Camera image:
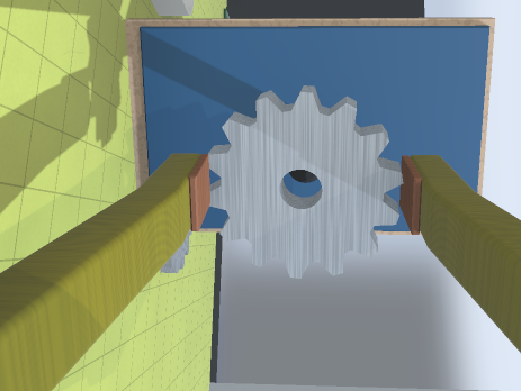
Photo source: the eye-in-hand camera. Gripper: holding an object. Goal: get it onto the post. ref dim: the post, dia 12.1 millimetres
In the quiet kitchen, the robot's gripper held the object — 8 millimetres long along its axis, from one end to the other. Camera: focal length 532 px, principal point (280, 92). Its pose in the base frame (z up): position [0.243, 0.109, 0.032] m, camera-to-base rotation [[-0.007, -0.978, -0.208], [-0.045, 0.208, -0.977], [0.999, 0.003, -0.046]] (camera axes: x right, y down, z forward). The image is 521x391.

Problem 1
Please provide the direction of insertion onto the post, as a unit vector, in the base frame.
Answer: [0.00, -1.00, 0.00]
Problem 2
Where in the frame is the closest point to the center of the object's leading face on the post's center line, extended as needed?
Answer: (305, 178)
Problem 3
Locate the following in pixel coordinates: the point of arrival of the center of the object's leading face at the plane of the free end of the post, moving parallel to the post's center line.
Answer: (303, 167)
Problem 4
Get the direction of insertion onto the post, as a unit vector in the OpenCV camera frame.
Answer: [0.05, -0.21, 0.98]
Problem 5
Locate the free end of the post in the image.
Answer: (305, 167)
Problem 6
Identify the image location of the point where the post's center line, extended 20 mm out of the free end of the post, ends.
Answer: (305, 191)
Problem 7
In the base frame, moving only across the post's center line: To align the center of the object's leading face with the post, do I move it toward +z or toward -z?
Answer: +z
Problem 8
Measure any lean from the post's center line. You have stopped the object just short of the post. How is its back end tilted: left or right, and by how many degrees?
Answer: Left, 5°
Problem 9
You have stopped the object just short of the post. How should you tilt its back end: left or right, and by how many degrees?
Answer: Right, 5°
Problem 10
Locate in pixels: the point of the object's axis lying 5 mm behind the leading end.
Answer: (301, 184)
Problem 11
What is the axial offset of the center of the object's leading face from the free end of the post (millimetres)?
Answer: 9 mm
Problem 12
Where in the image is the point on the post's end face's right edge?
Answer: (318, 167)
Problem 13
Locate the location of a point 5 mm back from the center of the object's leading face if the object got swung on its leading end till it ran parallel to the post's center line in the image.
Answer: (303, 184)
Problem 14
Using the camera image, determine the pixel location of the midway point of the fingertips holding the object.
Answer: (304, 179)
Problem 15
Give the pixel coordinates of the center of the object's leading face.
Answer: (303, 178)
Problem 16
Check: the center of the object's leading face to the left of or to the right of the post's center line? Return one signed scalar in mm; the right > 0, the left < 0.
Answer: -1
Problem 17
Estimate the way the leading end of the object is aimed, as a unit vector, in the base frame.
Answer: [0.03, -1.00, 0.09]
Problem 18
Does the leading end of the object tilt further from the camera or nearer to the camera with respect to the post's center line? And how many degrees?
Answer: nearer, 2°
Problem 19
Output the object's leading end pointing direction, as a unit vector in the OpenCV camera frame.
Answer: [0.13, -0.23, 0.96]
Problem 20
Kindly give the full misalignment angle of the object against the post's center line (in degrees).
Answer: 5°
